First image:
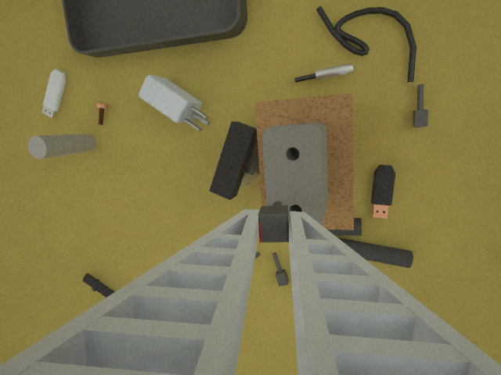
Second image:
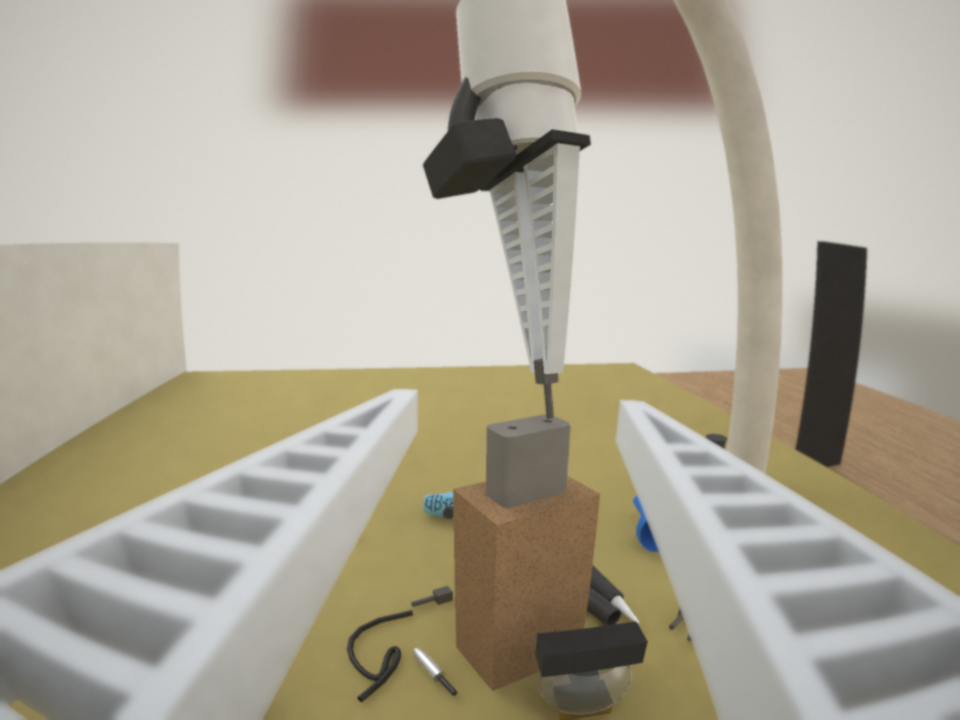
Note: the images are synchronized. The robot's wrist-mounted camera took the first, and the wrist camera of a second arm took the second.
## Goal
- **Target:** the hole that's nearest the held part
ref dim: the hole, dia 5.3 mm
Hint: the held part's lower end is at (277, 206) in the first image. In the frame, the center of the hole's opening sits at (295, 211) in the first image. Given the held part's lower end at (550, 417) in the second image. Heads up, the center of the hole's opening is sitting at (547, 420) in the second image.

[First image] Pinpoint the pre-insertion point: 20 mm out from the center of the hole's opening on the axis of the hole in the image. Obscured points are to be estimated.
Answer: (287, 226)
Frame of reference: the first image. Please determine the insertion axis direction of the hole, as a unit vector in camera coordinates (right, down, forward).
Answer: [0.27, -0.21, 0.94]
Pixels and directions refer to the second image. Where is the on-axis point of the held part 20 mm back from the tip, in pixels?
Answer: (547, 381)
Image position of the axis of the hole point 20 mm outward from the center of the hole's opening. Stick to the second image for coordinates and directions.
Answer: (549, 386)
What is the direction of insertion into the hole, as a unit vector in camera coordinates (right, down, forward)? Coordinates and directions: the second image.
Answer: [-0.01, 0.98, 0.20]
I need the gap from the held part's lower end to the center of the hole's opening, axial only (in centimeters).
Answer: 0.40 cm
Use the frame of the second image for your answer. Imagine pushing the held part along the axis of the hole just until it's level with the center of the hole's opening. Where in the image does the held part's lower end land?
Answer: (549, 424)
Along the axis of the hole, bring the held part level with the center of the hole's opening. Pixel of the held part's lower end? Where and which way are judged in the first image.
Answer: (279, 203)
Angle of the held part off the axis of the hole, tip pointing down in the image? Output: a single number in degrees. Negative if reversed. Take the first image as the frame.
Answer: 3
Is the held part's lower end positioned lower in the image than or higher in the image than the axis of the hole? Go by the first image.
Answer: Higher
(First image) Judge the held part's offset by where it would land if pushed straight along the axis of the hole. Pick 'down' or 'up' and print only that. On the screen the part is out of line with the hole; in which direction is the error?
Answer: up
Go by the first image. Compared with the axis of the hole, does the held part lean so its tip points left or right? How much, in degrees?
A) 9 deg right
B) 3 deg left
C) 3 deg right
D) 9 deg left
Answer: D
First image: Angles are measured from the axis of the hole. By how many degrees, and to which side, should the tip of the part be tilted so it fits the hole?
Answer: 9° to the right
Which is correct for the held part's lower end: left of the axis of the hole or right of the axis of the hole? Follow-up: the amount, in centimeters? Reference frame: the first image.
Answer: Left, 0.66 cm
